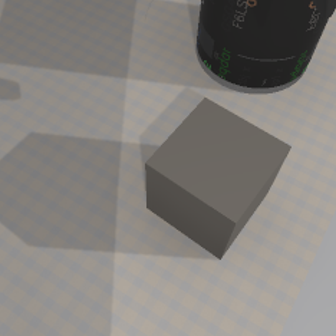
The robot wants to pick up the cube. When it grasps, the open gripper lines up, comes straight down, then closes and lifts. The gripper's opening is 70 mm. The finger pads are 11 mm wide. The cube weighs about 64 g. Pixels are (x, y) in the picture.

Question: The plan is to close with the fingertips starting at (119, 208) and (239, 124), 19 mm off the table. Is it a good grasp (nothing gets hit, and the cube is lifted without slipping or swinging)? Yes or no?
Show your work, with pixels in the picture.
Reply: Way in: clear.
The fingers overlap it by 22 mm from their tips.
Width at the pads: 43 mm
Once gripped, the pads press on it about 5° from head-on.
Weight: about 64 g
Center of mass: (212, 180), 16 mm horizontally from the middle of where it's gripped
The pads can hold that.
Answer: Yes
